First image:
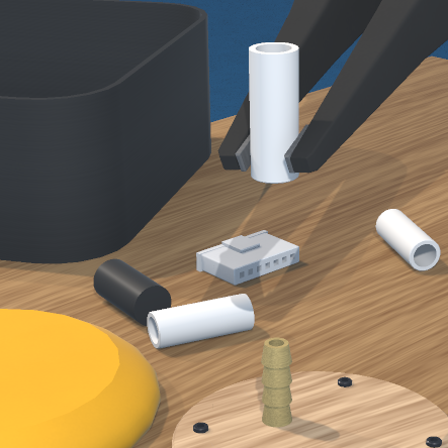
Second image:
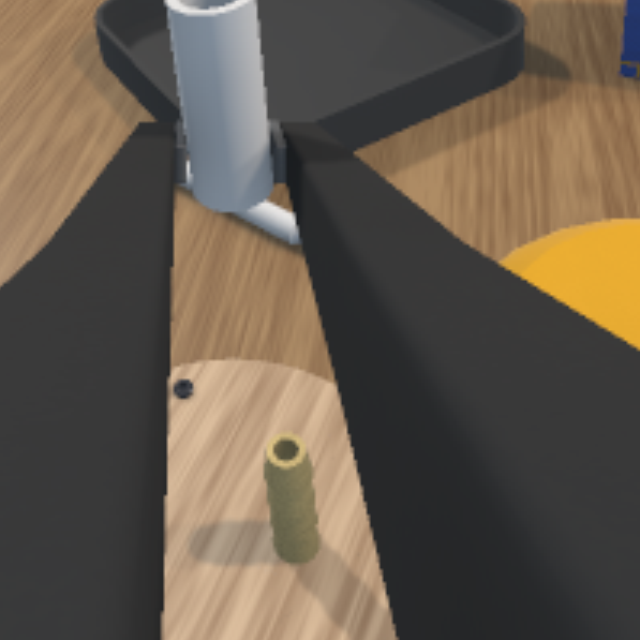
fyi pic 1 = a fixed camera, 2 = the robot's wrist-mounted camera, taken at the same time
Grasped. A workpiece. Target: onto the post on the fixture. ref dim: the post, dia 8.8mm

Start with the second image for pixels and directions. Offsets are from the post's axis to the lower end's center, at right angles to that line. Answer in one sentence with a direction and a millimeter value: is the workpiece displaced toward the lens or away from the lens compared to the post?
It is displaced 6.4 mm away from the lens.
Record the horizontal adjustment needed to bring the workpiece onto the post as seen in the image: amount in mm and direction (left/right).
3.3 mm right
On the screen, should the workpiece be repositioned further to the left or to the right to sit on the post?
It should be repositioned further to the right.
